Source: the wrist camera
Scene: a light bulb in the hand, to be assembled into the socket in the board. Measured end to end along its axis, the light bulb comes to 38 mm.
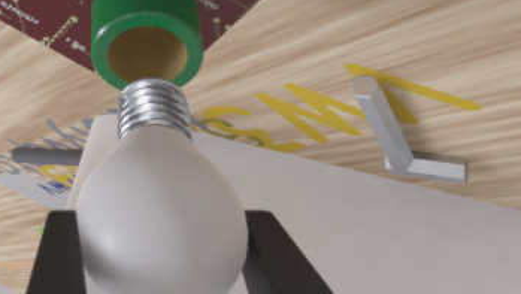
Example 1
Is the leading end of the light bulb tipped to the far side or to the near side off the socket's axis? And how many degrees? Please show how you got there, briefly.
If it were straight, the light bulb would be seen about 44° from end-on
It's seen about 41° from end-on
Its back end leans 44 - 41 = 3° to the near side, so its leading end points to the far side
Answer: far side, 3°
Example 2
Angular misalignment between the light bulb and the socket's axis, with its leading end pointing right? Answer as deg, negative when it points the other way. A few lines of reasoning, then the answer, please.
Leading end at [152, 103]
30 mm back along its center line: [159, 248]
If it were straight, that would be at [163, 255]
The difference has a component of 2.9 px left
At about 7.38 px/mm, that's 2.9 / 7.38 = 0.4 mm
Its back end leans asin(0.4 / 30) = 1° that way, so its leading end points right
Answer: 1
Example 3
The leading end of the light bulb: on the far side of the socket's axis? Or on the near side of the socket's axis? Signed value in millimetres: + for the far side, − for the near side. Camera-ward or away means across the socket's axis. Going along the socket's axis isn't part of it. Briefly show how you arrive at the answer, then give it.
Leading end at [152, 103], socket at [146, 56]
Gap along the axis ≈ 6.0 mm
Pushed straight in, it lands at [151, 79]
Its miss has a component of 22.7 px to the far side
Scale that way ≈ 4.36 px/mm
Offset = 22.7 / 4.36 = 5.2 mm
Answer: 5.2
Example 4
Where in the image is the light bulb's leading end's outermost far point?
[154, 128]
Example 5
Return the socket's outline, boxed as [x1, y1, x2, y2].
[107, 25, 187, 86]
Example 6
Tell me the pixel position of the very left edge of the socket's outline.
[107, 58]
